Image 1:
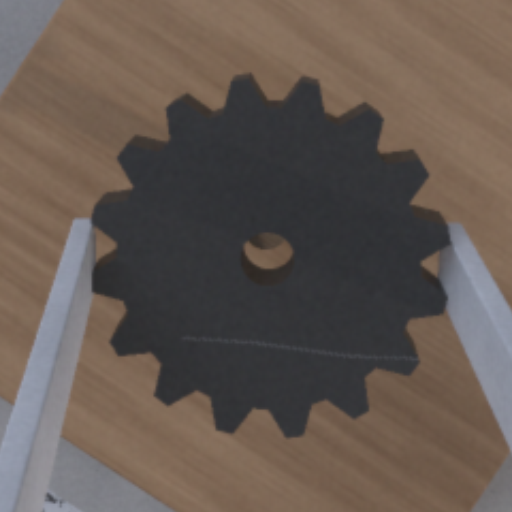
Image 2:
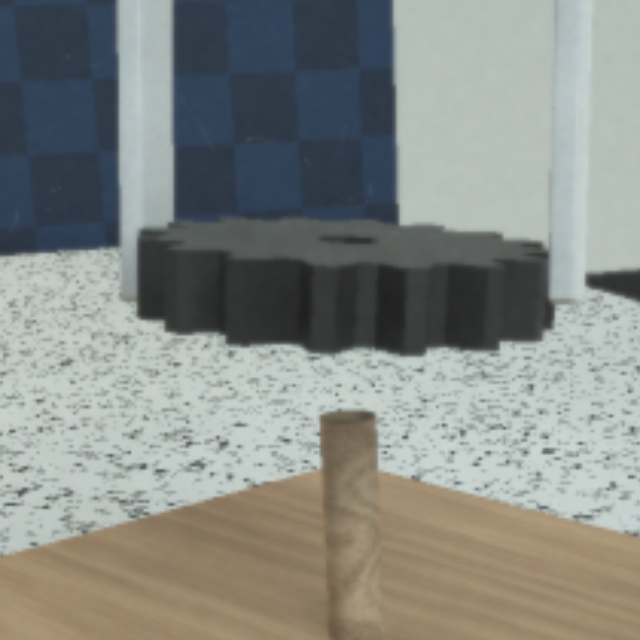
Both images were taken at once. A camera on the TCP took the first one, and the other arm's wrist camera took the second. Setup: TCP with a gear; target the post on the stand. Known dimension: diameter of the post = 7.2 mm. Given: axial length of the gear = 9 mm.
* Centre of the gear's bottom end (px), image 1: (268, 243)
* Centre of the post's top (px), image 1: (265, 227)
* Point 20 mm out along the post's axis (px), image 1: (272, 255)
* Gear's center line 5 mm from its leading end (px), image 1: (268, 252)
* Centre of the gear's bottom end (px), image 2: (345, 316)
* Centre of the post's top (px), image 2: (347, 416)
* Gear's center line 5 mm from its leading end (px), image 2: (346, 275)
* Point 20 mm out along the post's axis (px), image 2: (341, 254)
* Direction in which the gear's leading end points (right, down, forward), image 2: [-0.04, 0.96, 0.29]
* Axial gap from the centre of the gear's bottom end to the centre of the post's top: 12 mm
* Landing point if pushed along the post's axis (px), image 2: (348, 416)
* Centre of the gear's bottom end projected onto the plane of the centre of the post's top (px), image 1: (265, 227)
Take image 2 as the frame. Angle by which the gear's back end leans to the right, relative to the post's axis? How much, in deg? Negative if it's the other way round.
4
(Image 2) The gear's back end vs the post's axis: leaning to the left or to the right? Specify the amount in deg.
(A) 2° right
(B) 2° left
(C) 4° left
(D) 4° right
D
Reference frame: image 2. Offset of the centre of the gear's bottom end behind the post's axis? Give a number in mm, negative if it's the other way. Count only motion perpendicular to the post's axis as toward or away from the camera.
0
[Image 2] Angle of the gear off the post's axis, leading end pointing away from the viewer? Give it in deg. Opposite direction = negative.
0
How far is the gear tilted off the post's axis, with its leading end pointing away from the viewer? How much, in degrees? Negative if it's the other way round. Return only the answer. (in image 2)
0
